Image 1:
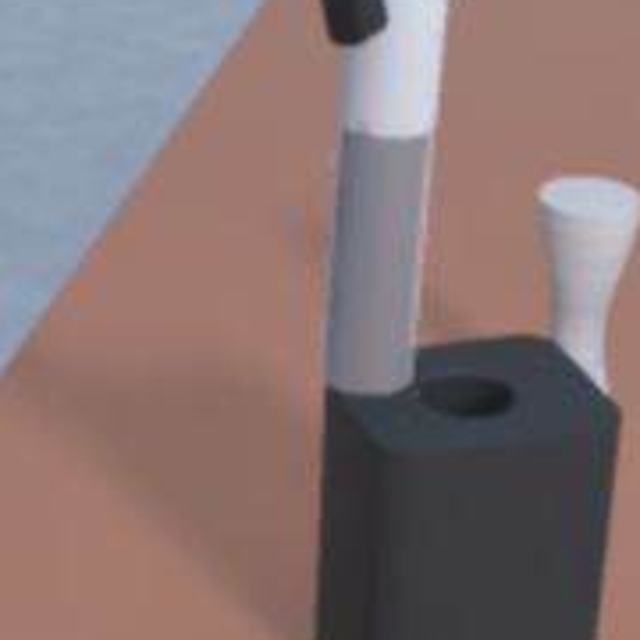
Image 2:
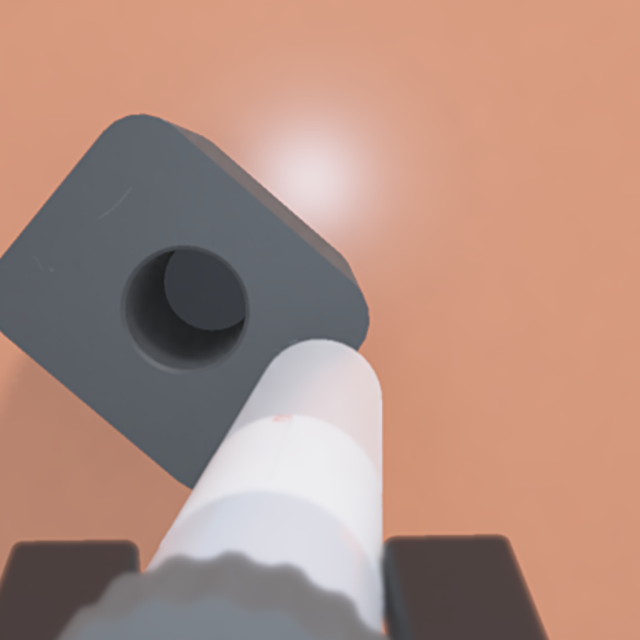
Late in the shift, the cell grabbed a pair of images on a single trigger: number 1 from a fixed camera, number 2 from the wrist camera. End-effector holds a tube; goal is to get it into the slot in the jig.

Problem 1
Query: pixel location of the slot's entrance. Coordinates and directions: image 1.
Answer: [466, 393]
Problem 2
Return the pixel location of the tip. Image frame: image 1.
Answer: [364, 377]
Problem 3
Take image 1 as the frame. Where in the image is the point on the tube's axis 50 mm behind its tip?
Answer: [380, 180]
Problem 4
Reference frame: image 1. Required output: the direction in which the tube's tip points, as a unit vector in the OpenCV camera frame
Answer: [-0.04, 0.92, 0.40]
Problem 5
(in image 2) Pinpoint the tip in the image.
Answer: [320, 399]
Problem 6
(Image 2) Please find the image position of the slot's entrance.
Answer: [184, 310]
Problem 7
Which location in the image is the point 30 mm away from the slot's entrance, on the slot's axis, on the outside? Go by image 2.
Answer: [164, 332]
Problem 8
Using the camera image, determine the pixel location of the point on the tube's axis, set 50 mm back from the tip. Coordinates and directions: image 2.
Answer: [299, 472]
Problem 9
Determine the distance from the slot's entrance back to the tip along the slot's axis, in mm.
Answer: 12 mm
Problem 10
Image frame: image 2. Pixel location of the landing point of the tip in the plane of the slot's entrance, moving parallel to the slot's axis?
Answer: [319, 387]
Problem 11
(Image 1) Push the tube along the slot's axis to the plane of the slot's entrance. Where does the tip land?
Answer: [362, 419]
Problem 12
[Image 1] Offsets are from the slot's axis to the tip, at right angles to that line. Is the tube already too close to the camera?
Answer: Yes
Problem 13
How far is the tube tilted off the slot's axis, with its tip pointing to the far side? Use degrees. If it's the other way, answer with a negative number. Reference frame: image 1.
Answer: -3
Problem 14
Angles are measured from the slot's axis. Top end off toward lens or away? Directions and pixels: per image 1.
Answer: away
